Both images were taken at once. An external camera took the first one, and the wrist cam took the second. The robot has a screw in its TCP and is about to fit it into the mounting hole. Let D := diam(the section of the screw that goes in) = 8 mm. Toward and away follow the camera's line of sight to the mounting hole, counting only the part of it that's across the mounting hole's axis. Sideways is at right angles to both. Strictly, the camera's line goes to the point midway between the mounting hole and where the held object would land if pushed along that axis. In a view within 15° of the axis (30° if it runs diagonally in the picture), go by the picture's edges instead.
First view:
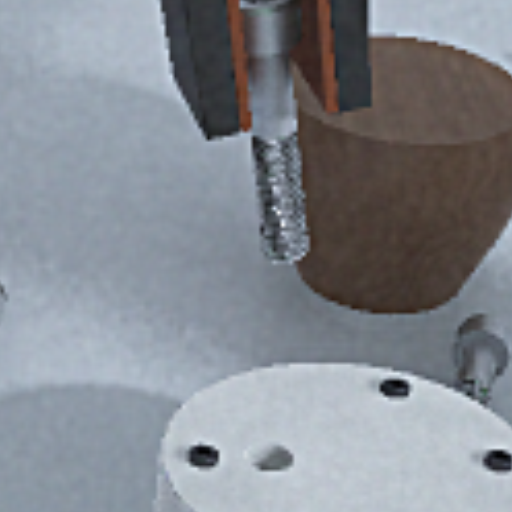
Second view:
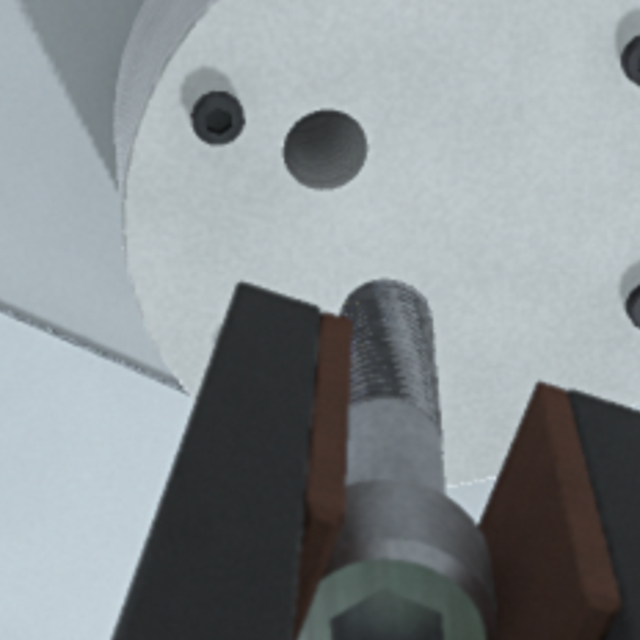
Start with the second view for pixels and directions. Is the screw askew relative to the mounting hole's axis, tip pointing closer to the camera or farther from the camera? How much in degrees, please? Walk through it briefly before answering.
Tip at (385, 321)
30 mm back along its center line: (386, 492)
If it were straight, that would be at (464, 518)
The difference has a component of 48.7 px closer to the camera
At about 12.81 px/mm, that's 48.7 / 12.81 = 3.8 mm
Its back end leans asin(3.8 / 30) = 7° that way, so its tip points farther from the camera
Answer: Farther, 7 deg

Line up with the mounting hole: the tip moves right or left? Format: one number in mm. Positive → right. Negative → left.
+0.9

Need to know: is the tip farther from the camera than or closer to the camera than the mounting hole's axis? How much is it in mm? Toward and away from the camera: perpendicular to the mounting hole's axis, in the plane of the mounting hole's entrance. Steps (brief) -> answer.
The second view: tip at (385, 321), mounting hole at (325, 150)
The first view: tip at (285, 251), mounting hole at (269, 457)
Let g be the gap along the axis, d the offset away from the second view's camera, and s the offset to the right in the second view
s ≈ -0.9 mm
In the second view it looks 14.9 mm out along the axis: 0.37 g + 0.93 d + 0.01 s = 14.9
In the first view it looks 35.3 mm out along the axis: 0.84 g - 0.29 d + 0.46 s = 35.3
Solving: g = 42.2 mm, d = -0.8 mm
Answer: Closer, 0.8 mm
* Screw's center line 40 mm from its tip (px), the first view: (264, 38)
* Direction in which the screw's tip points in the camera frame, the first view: [0.09, 0.80, 0.60]
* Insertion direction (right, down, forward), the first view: [-0.09, 0.82, 0.57]
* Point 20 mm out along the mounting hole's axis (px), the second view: (355, 222)
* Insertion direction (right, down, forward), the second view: [-0.10, -0.38, 0.92]
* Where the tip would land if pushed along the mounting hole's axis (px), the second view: (314, 147)
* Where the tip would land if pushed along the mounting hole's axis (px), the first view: (262, 457)

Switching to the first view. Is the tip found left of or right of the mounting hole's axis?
Left
